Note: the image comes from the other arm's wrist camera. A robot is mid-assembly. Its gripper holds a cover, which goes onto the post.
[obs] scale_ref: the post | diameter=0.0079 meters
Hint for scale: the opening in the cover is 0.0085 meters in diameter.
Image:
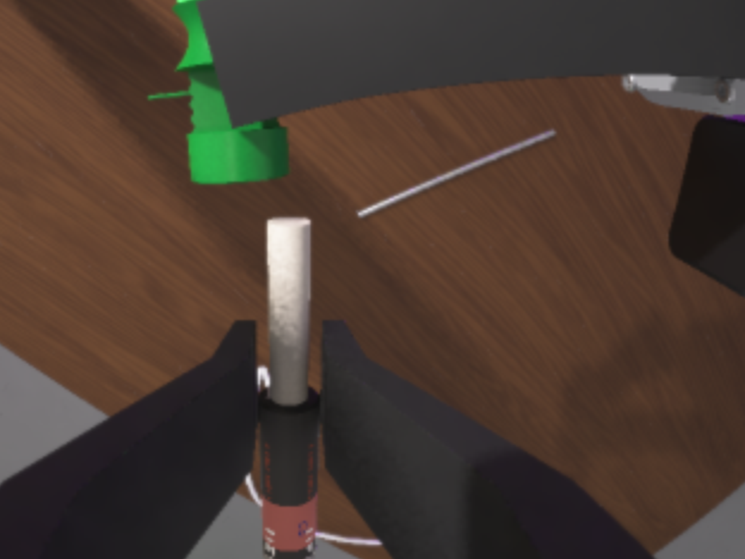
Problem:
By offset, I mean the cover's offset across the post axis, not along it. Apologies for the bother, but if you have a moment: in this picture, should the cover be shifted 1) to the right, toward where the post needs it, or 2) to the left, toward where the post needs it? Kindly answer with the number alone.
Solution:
1

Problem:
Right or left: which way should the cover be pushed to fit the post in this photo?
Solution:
It should be pushed to the right.

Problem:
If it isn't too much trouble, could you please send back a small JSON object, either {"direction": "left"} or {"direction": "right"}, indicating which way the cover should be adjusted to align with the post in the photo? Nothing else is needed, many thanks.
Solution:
{"direction": "right"}

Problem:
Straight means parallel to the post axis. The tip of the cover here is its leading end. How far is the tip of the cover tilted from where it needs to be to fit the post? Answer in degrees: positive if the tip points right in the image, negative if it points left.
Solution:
+3°

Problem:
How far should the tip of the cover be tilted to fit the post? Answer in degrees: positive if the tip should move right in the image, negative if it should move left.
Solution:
-3°
